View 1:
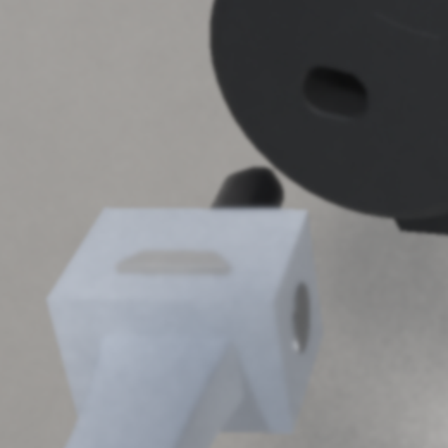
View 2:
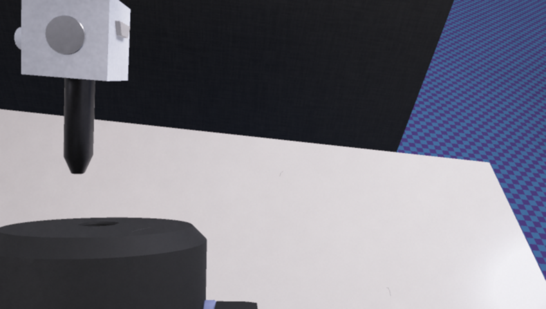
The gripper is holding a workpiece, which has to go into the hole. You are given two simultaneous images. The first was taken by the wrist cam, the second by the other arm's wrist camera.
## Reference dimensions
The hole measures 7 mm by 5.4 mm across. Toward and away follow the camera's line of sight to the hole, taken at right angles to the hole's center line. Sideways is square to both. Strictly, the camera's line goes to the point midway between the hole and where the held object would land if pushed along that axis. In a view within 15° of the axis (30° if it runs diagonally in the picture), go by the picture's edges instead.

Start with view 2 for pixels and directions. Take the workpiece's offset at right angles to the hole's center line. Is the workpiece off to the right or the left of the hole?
It's off to the left.

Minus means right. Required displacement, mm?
-3.8 mm

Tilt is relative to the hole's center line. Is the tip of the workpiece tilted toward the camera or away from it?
away

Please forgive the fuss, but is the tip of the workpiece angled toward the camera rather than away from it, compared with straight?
No

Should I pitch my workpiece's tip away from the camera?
No.

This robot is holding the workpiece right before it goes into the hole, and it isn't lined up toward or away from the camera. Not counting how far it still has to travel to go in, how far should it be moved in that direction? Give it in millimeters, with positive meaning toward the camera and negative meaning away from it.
+6.1 mm

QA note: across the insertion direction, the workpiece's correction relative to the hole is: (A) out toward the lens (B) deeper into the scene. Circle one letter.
A
